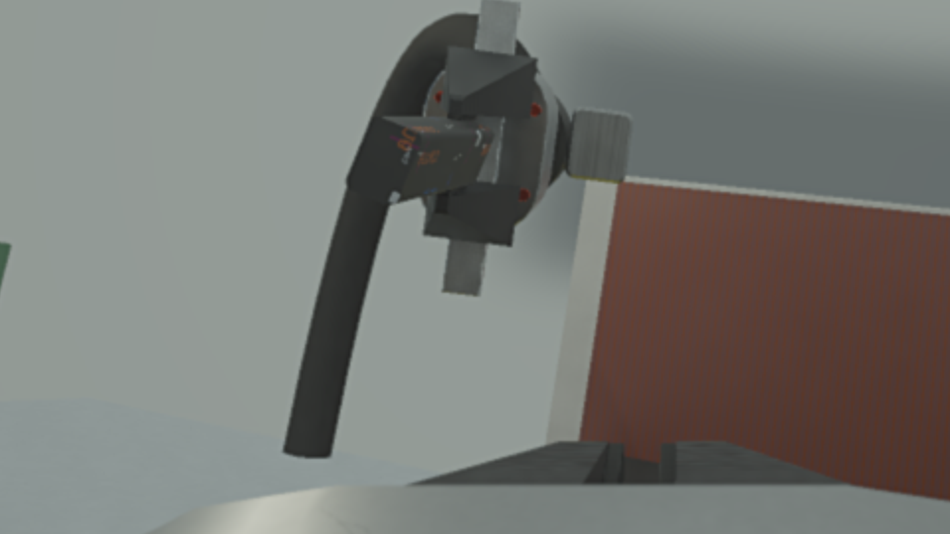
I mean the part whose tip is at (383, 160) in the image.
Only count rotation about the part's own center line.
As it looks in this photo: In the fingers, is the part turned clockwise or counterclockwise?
clockwise
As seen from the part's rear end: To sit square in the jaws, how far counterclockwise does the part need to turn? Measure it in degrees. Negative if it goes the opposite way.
-15
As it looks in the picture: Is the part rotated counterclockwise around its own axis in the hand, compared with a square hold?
no
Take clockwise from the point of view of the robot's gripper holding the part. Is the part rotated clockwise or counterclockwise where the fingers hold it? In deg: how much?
counterclockwise, 15 degrees
